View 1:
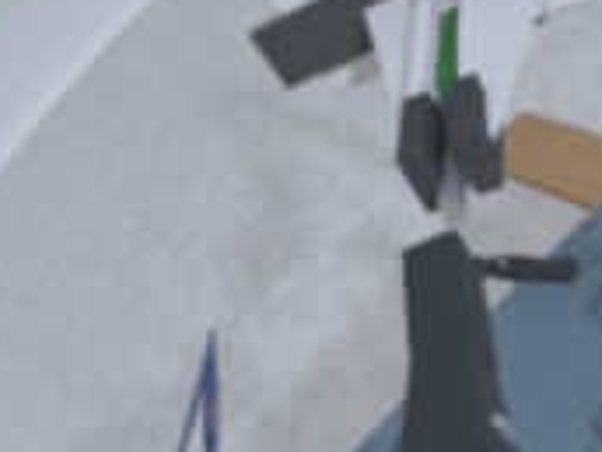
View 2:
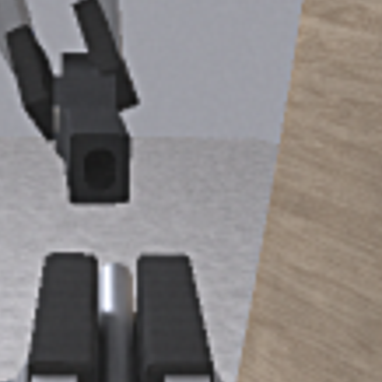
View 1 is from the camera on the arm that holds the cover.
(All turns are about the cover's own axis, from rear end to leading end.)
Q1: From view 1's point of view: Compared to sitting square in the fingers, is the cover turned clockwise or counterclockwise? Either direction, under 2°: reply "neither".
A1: Counterclockwise
